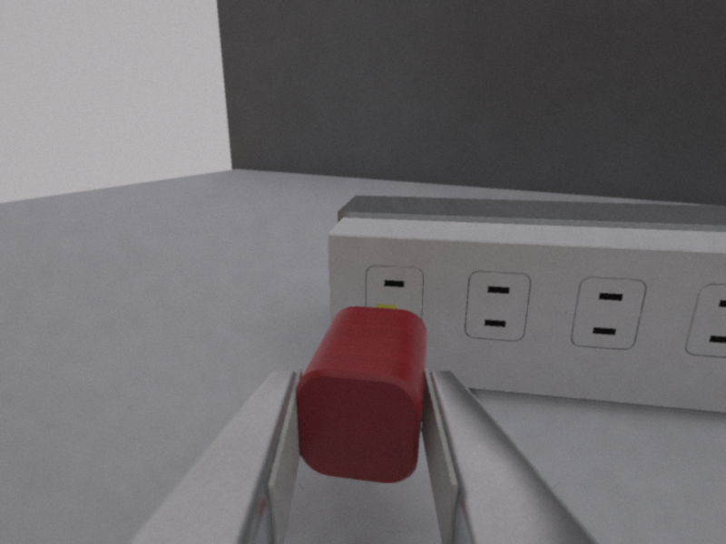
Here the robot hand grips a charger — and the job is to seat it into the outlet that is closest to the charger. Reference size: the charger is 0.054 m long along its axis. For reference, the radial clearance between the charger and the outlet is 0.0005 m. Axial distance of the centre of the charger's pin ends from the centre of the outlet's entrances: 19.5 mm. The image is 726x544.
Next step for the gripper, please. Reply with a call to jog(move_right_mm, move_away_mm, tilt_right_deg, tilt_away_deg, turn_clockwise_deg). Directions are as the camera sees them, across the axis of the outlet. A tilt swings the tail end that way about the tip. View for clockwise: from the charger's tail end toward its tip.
jog(0.0, -0.5, 0, 0, 0)

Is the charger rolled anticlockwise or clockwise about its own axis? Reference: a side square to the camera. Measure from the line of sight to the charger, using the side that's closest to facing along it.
Anticlockwise
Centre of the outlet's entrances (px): (393, 300)
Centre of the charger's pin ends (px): (386, 324)
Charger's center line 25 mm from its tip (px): (375, 362)
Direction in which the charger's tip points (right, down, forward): [0.17, -0.32, 0.93]
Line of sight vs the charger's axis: 26 degrees
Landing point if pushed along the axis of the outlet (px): (393, 301)
